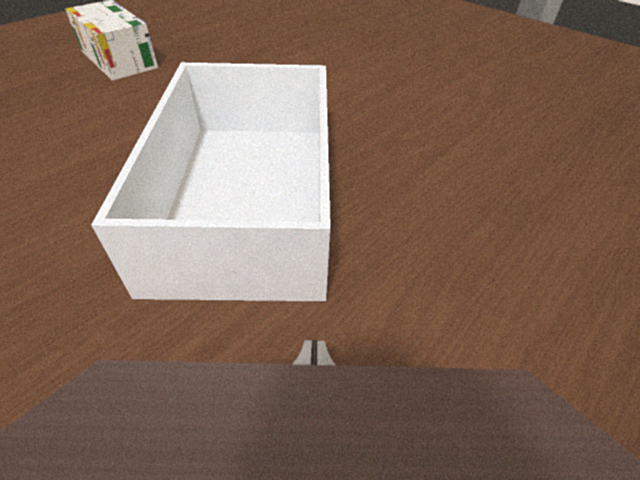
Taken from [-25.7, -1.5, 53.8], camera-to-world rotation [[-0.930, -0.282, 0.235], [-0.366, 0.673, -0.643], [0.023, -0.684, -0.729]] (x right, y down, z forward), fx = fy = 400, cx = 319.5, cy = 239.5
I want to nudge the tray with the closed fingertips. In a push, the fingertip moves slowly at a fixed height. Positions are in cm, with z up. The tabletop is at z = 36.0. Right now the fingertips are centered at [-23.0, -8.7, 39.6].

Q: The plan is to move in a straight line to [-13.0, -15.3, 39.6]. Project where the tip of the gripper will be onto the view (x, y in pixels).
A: [192, 183]

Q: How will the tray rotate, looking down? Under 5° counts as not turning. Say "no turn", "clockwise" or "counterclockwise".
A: clockwise

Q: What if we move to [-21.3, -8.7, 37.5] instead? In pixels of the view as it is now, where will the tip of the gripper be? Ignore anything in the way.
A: [277, 355]

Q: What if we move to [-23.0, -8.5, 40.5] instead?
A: [312, 338]

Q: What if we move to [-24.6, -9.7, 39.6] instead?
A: [360, 337]
